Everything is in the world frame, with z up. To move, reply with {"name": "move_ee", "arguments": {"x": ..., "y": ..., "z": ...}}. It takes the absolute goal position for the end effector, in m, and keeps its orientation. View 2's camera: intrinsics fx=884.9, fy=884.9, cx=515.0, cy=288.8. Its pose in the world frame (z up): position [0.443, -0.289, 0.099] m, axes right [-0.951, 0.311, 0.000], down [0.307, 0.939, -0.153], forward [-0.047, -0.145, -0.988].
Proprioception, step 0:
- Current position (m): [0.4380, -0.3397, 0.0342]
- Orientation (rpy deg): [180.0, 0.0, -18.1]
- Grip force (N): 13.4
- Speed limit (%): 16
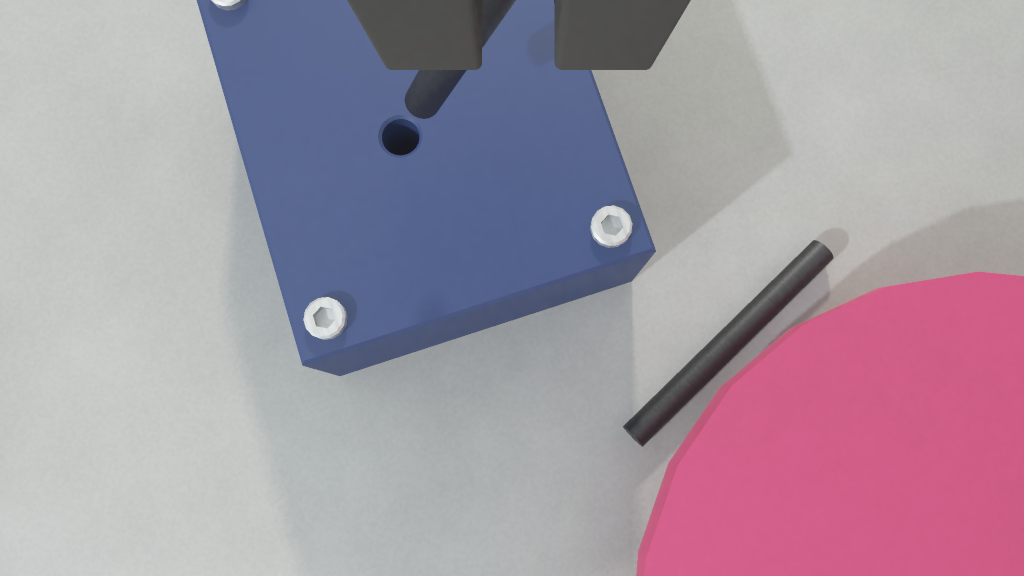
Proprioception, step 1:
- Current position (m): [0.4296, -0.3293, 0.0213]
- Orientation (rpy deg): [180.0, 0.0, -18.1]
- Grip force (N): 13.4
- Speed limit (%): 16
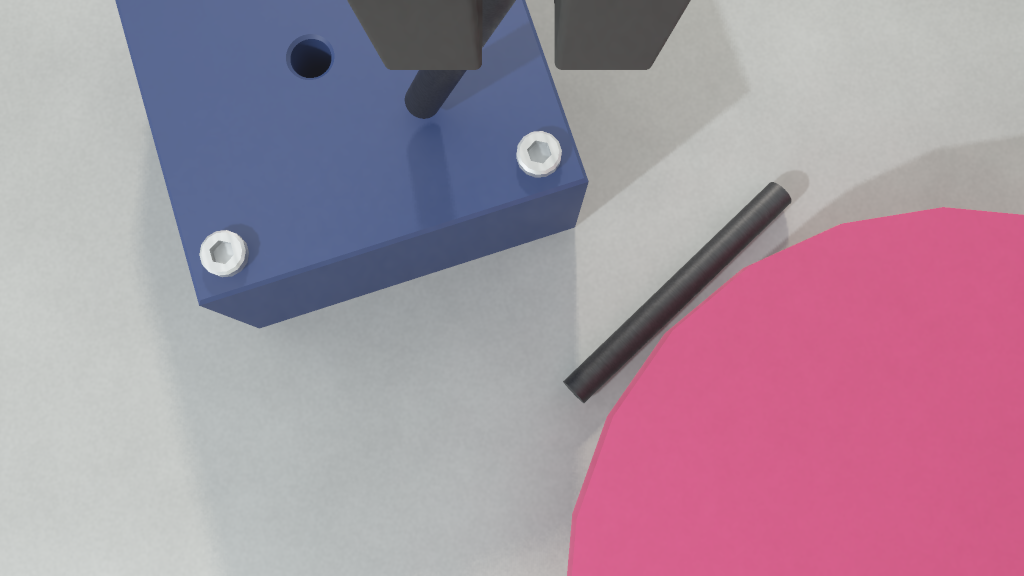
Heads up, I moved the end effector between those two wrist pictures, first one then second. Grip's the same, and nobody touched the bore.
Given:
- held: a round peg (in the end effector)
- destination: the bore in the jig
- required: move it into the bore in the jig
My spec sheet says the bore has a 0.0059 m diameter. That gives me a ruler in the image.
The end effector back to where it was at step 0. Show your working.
Now at [0.4296, -0.3293, 0.0213]
Move by [0.0084, -0.0104, 0.0129]
x: 0.4296 + 0.0084 = 0.4380
y: -0.3293 - 0.0104 = -0.3397
z: 0.0213 + 0.0129 = 0.0342
Answer: {"name": "move_ee", "arguments": {"x": 0.4380, "y": -0.3397, "z": 0.0342}}
